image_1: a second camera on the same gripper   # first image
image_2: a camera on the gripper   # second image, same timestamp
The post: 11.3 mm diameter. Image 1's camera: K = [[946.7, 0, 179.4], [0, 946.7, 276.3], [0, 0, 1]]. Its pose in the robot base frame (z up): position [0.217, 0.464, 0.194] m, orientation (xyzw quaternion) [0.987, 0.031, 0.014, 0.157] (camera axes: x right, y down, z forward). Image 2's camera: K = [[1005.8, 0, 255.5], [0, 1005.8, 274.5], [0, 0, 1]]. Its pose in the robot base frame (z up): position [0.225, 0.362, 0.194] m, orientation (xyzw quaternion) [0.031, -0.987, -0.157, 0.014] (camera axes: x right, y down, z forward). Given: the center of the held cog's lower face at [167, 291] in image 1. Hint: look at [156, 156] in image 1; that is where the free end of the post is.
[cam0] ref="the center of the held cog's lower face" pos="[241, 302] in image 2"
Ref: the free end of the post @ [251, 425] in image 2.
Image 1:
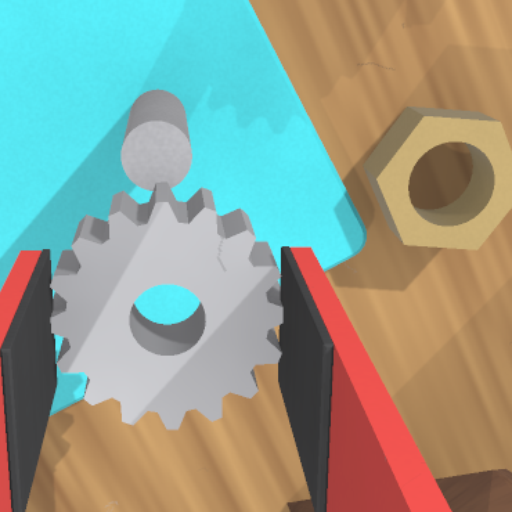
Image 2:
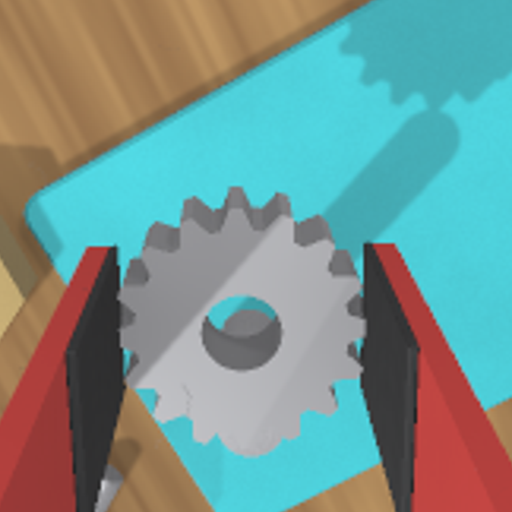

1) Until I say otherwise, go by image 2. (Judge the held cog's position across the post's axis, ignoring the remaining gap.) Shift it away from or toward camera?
Away

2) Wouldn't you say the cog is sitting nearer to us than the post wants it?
Yes
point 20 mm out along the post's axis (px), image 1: [155, 184]
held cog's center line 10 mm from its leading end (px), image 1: [167, 312]
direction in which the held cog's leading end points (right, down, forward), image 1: [-0.02, -0.31, 0.95]
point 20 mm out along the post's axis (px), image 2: [253, 488]
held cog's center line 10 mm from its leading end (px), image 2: [241, 325]
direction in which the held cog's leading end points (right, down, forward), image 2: [-0.02, -0.31, 0.95]
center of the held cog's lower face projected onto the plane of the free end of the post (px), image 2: [241, 298]
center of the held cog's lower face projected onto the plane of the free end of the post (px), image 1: [167, 288]
